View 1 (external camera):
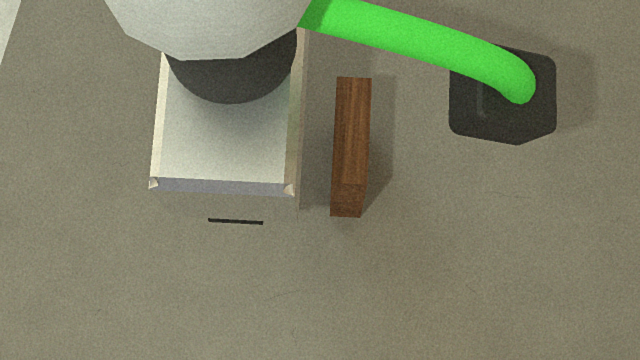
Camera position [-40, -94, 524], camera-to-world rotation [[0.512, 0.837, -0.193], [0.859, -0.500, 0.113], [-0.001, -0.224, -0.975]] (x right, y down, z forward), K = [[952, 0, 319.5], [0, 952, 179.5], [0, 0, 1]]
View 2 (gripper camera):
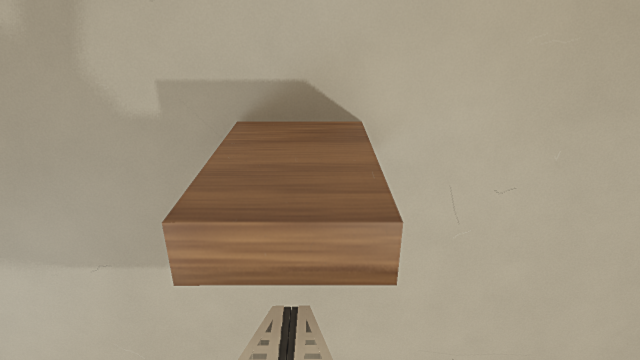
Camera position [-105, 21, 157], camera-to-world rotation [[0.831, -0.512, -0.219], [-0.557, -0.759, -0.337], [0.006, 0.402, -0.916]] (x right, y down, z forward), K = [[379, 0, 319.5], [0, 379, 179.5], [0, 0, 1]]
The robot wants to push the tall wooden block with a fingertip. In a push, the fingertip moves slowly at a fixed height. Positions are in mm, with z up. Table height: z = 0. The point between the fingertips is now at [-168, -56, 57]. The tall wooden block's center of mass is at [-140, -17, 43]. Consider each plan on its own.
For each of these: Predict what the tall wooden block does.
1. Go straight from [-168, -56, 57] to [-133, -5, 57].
It starts to tip over.
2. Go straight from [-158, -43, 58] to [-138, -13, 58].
It starts to tip over.
